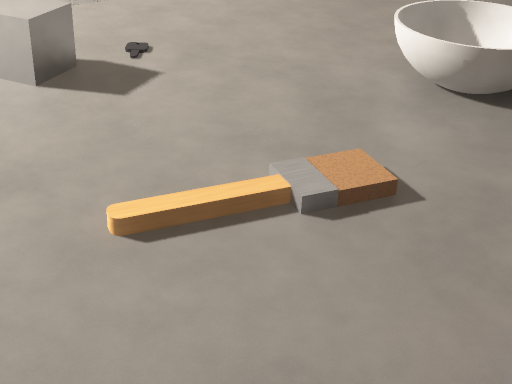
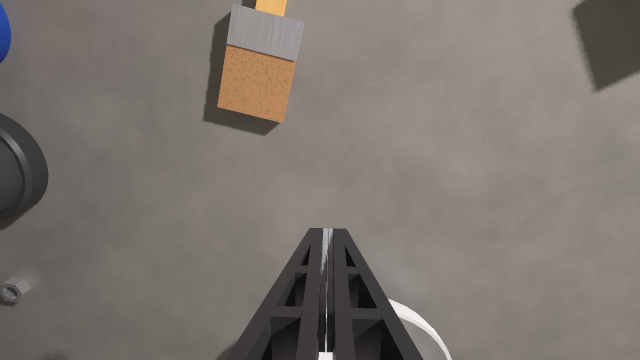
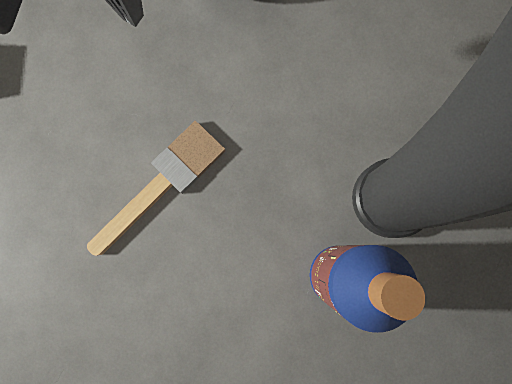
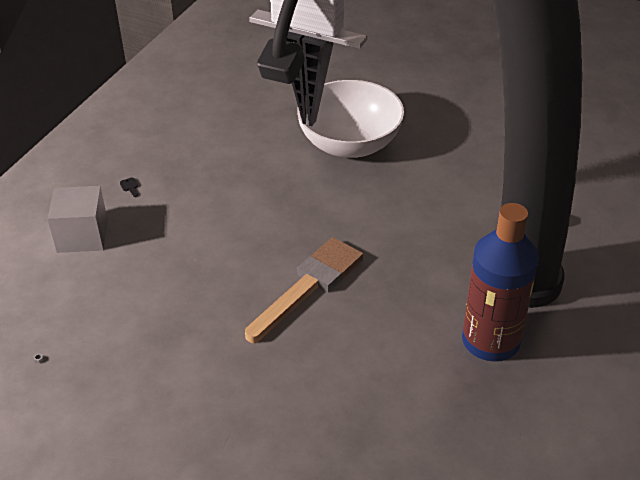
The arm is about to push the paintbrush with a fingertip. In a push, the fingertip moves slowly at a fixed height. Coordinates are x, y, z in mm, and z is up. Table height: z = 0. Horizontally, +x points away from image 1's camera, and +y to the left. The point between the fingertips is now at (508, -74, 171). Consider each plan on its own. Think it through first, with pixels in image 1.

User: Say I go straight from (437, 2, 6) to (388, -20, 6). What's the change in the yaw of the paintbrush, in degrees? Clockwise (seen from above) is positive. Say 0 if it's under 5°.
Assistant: Center of mass: (281, 188)
Path: (236, 175) to (269, 214)
Looking along the push, its line passes 21 mm right of the center of mass.
Pushing on the right turns it counterclockwise.
Answer: -29

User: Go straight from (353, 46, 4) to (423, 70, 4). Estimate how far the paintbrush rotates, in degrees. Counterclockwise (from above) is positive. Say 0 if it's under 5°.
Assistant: Center of mass: (281, 188)
Path: (155, 244) to (131, 184)
Looking along the push, its line passes 92 mm left of the center of mass.
Pushing on the left turns it clockwise.
Answer: -27
